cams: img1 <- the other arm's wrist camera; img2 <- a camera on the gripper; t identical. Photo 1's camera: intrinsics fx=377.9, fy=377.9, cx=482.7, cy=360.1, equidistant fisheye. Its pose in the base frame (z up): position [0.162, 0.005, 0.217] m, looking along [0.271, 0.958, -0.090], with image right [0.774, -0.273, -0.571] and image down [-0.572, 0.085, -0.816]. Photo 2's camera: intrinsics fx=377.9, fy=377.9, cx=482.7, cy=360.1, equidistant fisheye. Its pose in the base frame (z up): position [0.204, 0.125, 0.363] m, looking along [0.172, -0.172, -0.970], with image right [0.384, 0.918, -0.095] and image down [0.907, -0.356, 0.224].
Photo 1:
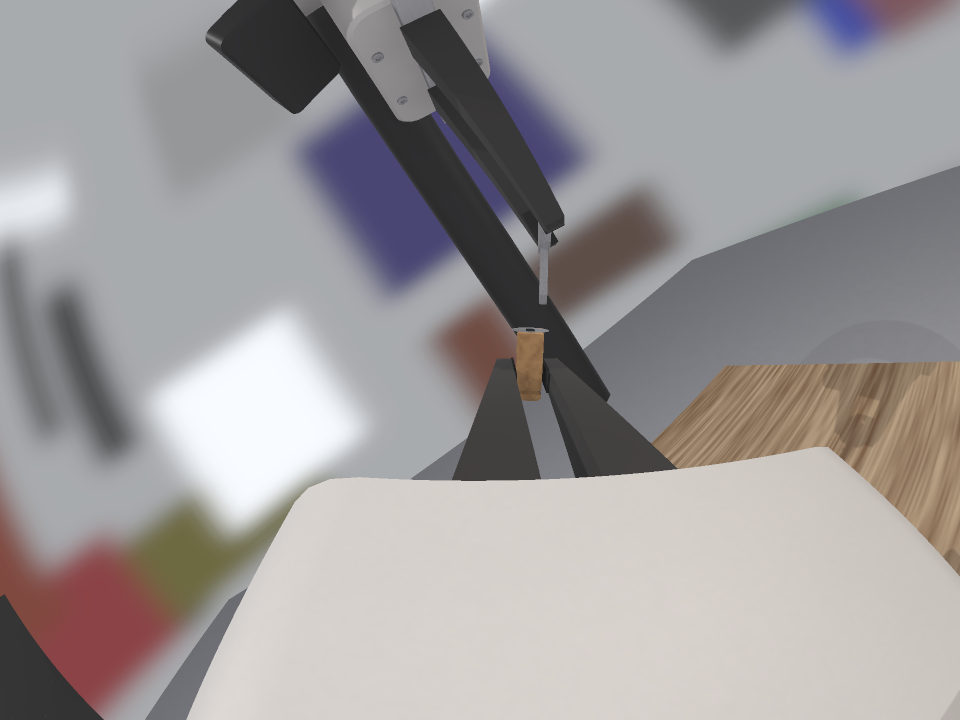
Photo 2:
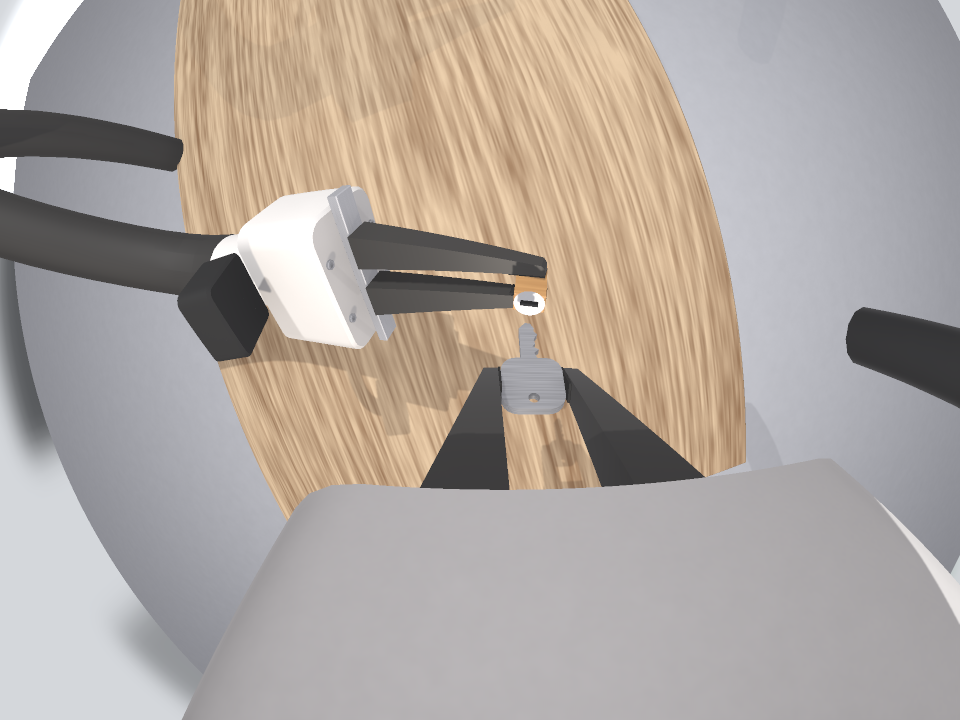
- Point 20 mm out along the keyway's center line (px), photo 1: [532, 272]
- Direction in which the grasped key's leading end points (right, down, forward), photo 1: [-0.03, 1.00, 0.08]
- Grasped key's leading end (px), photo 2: [526, 325]
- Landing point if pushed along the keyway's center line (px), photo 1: [541, 330]
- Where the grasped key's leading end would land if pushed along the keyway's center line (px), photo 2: [528, 310]
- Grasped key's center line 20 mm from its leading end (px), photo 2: [530, 363]
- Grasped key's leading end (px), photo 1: [542, 304]
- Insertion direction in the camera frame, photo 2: [0.15, -0.75, 0.65]
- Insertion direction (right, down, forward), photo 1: [-0.01, 0.98, 0.21]
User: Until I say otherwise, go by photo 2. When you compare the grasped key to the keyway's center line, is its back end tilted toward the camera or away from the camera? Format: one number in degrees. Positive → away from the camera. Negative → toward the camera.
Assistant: 0
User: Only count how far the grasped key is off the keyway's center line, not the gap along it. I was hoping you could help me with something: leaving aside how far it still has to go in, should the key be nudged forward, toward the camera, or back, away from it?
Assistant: forward
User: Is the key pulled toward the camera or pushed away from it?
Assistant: pushed
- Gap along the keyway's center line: 9 mm
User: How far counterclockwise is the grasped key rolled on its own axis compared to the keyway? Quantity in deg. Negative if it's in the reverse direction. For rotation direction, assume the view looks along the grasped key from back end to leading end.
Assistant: 0
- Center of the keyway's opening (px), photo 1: [530, 330]
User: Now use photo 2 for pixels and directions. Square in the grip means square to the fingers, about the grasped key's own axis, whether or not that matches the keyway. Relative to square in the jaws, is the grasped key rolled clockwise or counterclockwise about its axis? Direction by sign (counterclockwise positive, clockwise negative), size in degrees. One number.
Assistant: 0
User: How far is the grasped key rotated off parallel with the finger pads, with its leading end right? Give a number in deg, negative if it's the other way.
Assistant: 0
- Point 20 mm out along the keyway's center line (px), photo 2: [525, 337]
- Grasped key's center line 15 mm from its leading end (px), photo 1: [543, 261]
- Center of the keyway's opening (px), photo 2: [529, 303]
